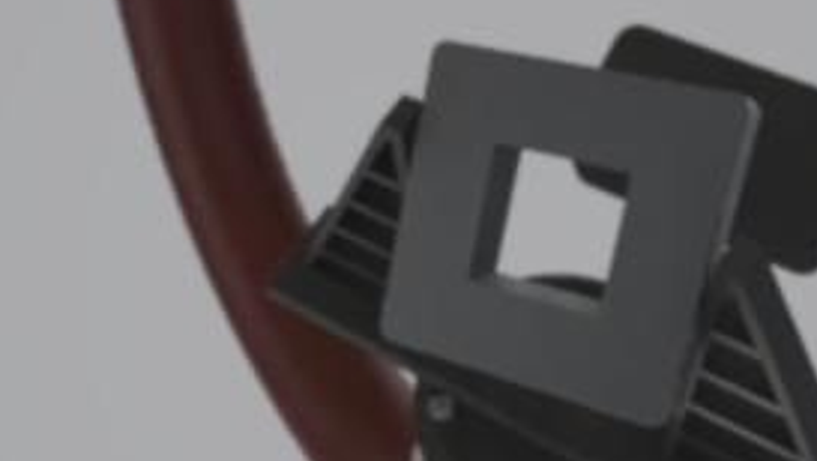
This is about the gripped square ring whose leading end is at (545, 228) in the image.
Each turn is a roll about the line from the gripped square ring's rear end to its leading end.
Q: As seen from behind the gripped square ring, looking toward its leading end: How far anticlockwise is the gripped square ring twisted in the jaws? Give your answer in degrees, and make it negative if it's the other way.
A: -9.7
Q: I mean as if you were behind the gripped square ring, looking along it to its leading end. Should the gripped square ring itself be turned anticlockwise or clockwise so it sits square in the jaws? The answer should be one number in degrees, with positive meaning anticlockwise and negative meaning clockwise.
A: 9.7
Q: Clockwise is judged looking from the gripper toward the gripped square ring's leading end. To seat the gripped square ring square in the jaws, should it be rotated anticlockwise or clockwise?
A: anticlockwise
